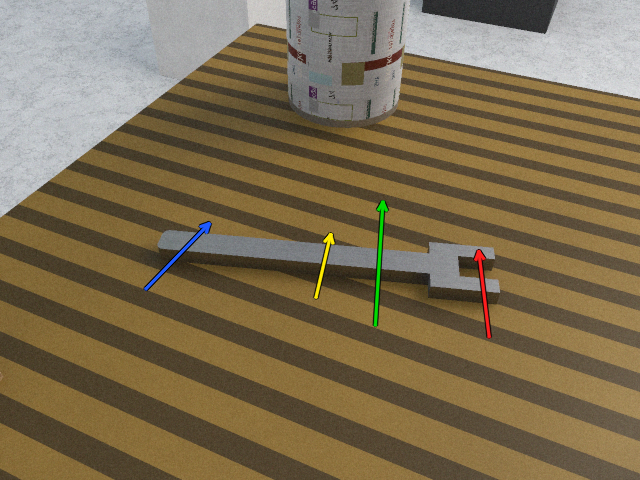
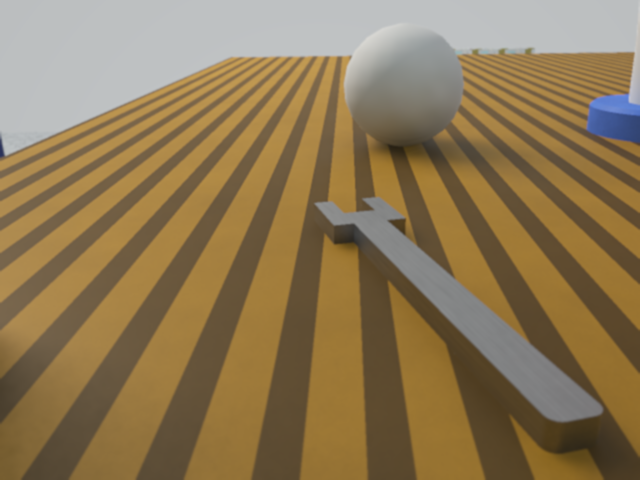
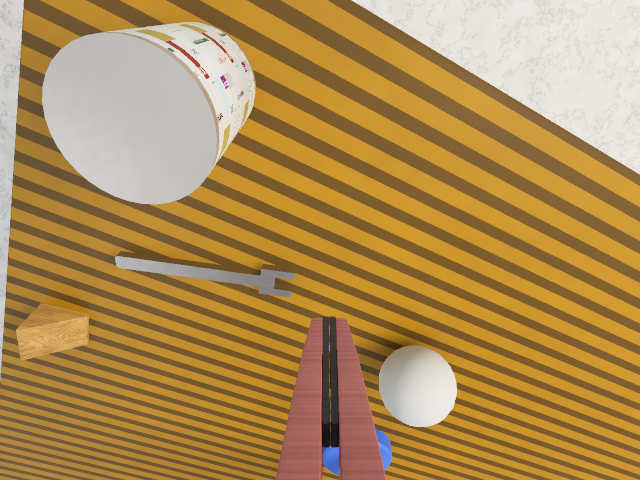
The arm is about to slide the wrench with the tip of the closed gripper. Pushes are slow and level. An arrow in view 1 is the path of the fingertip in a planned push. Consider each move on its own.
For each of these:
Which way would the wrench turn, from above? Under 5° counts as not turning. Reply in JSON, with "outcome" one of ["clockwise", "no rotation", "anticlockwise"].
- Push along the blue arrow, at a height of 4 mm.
{"outcome": "clockwise"}
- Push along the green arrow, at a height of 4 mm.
{"outcome": "anticlockwise"}
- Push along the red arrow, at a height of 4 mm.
{"outcome": "anticlockwise"}
